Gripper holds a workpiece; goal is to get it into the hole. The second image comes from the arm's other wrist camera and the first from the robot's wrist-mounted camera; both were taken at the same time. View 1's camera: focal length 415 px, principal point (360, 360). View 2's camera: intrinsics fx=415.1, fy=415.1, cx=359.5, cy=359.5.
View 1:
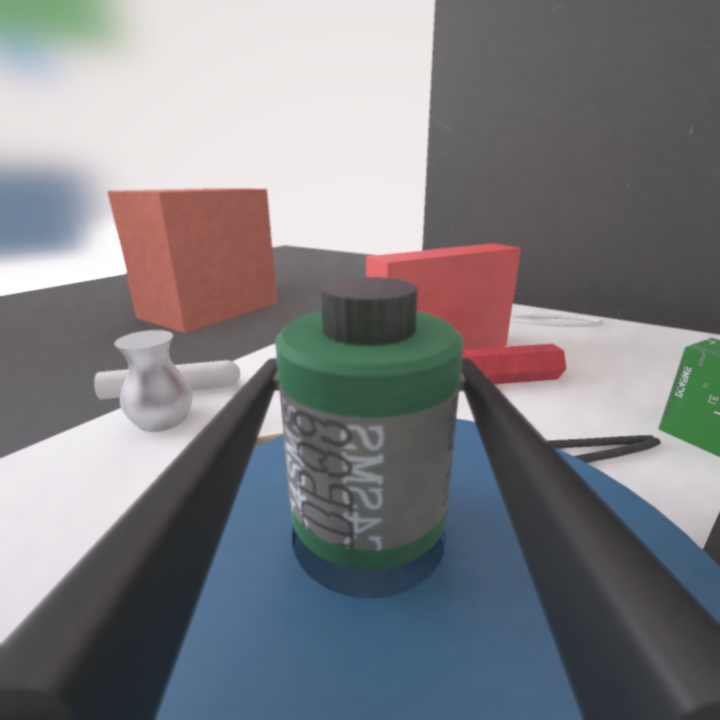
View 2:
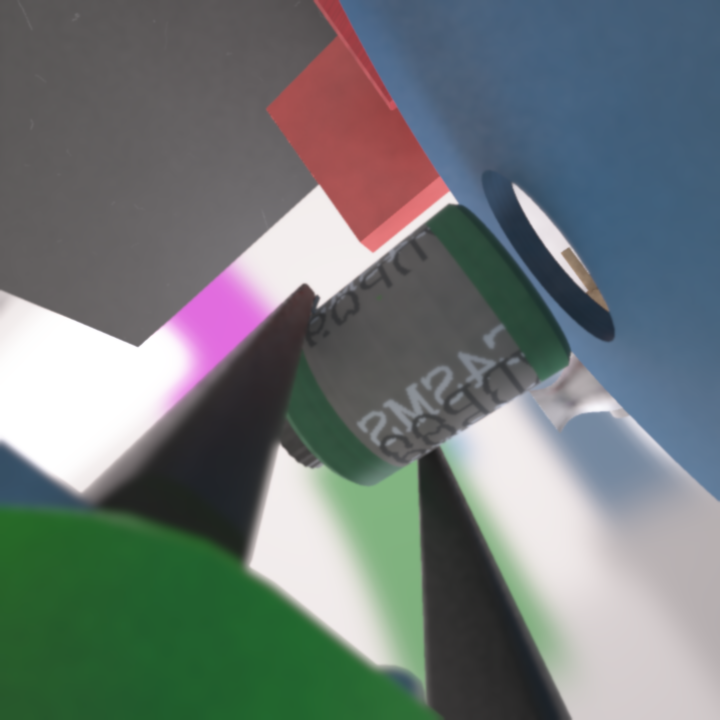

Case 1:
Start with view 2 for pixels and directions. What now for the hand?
It's lined up and straight, so guide it straight in.
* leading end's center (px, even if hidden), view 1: (368, 508)
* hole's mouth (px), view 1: (368, 528)
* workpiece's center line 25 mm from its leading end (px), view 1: (368, 446)
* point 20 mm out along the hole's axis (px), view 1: (368, 482)
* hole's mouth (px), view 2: (542, 258)
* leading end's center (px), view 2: (512, 280)
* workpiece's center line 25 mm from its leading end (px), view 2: (433, 335)
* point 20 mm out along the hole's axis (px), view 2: (476, 305)
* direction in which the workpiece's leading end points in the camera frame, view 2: [0.78, -0.57, -0.27]
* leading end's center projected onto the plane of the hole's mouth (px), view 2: (543, 258)
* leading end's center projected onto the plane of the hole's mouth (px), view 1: (368, 528)
